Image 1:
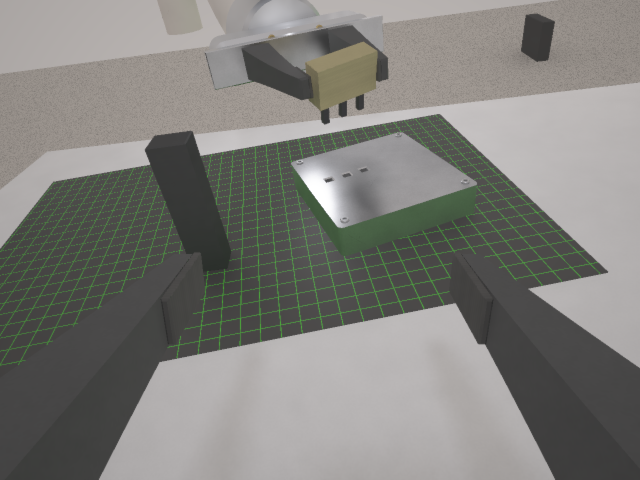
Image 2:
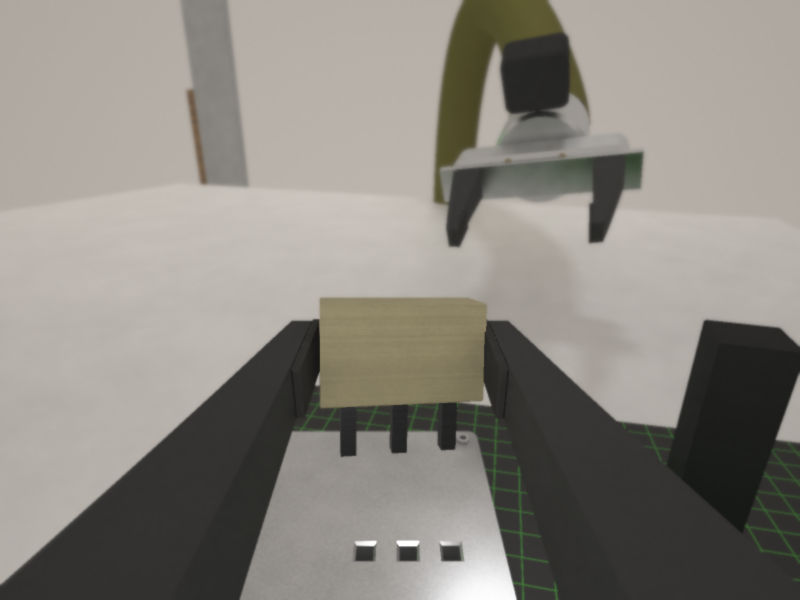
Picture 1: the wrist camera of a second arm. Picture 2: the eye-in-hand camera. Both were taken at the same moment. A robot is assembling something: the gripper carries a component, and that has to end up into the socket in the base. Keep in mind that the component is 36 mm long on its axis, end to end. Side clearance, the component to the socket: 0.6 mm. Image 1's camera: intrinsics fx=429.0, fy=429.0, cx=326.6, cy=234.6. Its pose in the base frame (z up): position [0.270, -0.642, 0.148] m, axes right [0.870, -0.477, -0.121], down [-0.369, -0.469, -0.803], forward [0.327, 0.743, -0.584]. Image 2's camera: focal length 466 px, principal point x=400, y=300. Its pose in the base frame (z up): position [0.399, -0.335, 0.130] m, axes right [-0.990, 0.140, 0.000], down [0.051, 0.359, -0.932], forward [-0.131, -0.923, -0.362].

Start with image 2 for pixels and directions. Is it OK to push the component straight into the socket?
Not yet. Swing the component's top 15 deg to the near side, pivoting on its leading end. Turn it 10 deg clockwise, as seen from its top. Move the component 2.7 mm right and 3.4 mm to the far side. Then slide it straight in.

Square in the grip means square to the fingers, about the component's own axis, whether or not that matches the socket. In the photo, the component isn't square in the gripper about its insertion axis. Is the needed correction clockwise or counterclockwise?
Clockwise

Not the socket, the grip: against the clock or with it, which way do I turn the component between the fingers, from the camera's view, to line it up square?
with

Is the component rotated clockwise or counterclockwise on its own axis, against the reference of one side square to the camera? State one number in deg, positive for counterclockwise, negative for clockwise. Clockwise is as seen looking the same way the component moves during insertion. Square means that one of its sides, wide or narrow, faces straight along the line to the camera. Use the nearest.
11
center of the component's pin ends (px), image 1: x=342, y=115
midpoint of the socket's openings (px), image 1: x=346, y=174
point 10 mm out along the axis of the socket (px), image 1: x=345, y=160
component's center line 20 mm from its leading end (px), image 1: x=342, y=84
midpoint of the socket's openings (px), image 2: x=408, y=551
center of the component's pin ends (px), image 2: x=398, y=449
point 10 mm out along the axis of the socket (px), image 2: x=408, y=523
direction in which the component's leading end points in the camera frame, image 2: [-0.02, 0.99, 0.12]
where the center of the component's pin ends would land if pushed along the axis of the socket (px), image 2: x=398, y=562
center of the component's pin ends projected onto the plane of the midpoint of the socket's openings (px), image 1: x=348, y=171

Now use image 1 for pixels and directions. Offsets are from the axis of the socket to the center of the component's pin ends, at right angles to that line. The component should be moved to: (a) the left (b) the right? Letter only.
a

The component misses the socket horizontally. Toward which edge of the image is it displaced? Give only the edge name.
right

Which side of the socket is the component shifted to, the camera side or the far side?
The far side, 4.1 mm.

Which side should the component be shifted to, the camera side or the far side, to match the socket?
The camera side, 4.1 mm.
